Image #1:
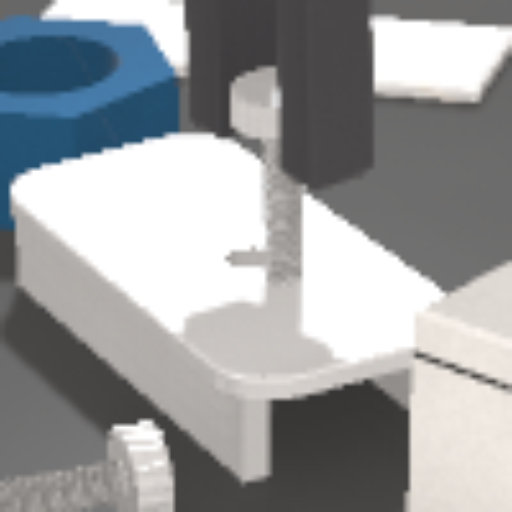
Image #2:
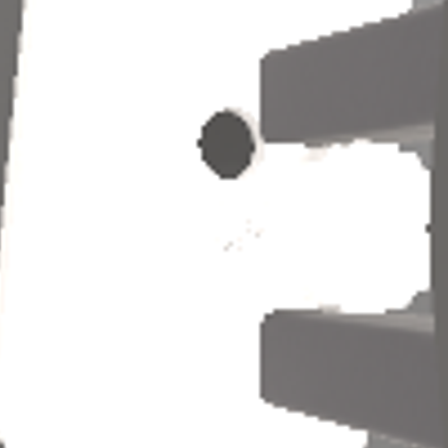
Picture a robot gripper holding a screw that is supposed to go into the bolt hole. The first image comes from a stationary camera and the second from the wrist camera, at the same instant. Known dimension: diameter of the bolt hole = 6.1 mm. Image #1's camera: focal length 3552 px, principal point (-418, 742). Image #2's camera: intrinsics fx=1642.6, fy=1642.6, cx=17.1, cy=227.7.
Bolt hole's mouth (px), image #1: (251, 257)
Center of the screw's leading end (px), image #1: (283, 274)
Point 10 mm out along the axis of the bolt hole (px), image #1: (251, 181)
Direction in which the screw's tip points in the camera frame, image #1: [0.11, 0.82, 0.56]
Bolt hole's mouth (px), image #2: (232, 144)
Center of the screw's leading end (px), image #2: (235, 223)
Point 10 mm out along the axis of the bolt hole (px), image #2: (283, 137)
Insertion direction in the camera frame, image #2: [-0.26, 0.00, 0.97]
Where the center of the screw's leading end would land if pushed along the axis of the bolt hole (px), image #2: (234, 223)
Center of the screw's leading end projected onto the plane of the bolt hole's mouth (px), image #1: (283, 276)

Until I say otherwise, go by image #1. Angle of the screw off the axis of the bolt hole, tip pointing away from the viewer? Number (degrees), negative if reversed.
1

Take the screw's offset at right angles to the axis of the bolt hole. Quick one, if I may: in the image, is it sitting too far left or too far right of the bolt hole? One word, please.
right

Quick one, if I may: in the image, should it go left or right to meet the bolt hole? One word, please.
left

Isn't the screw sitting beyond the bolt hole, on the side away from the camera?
No

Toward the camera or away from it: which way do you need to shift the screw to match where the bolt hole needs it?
Away
